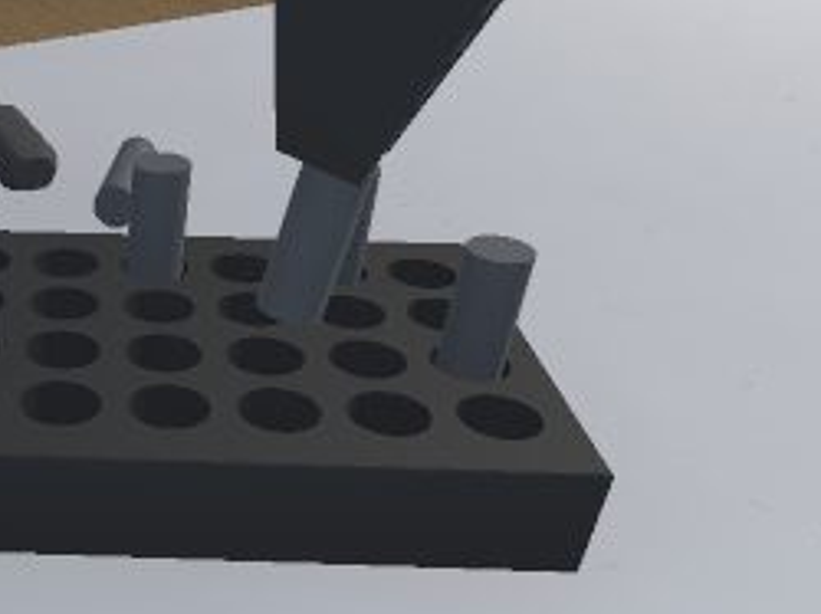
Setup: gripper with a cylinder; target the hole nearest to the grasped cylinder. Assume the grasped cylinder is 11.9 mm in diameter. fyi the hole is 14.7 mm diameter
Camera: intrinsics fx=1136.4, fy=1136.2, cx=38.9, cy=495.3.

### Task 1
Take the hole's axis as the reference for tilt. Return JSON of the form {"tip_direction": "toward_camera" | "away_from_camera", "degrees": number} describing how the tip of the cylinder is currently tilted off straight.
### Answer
{"tip_direction": "toward_camera", "degrees": 8}
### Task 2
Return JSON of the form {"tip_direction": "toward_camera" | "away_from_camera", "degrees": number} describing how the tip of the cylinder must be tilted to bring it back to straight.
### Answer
{"tip_direction": "away_from_camera", "degrees": 8}
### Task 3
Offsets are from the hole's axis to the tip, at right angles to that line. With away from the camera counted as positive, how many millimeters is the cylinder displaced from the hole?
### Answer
-5 mm
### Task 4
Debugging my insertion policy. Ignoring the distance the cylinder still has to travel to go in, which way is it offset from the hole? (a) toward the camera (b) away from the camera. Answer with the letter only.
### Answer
a
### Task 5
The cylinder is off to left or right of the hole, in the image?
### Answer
Right
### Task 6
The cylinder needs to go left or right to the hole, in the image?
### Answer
Left
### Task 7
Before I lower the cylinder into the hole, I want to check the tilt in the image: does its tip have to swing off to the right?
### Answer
Yes
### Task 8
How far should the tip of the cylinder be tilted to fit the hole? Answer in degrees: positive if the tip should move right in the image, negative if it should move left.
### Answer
+10°
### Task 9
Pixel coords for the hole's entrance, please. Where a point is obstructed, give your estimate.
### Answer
(265, 355)
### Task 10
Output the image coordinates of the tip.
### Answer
(287, 311)
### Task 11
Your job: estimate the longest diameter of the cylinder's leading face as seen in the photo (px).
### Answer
68 px
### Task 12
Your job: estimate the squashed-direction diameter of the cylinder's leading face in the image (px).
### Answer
21 px
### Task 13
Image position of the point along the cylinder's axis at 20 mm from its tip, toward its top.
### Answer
(326, 202)
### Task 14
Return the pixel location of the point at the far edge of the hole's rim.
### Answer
(268, 337)
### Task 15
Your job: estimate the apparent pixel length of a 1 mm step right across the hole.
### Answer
5.4
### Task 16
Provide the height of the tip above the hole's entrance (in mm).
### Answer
12 mm
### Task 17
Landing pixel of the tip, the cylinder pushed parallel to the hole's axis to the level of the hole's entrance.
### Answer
(278, 370)
